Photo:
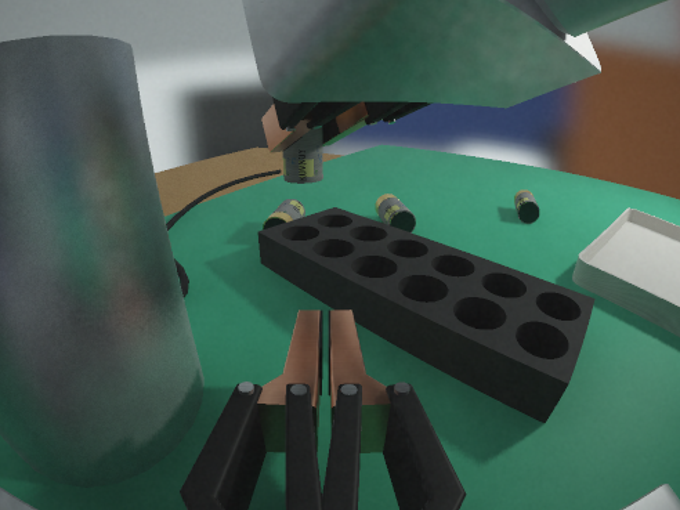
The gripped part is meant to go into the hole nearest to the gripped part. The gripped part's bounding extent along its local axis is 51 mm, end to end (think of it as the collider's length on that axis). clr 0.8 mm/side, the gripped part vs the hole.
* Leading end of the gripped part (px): (303, 179)
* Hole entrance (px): (300, 232)
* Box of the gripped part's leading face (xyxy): [283, 174, 323, 183]
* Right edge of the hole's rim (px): (319, 232)
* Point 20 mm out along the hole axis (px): (299, 206)
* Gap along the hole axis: 42 mm
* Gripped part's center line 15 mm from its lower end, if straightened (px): (302, 156)
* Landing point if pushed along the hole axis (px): (305, 236)
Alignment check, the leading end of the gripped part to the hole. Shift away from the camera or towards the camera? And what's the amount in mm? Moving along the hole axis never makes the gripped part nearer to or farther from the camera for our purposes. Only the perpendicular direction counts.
Can't tell exactly from this view: somewhere between 0 mm and 11 mm away. A closer look or another angle would help.
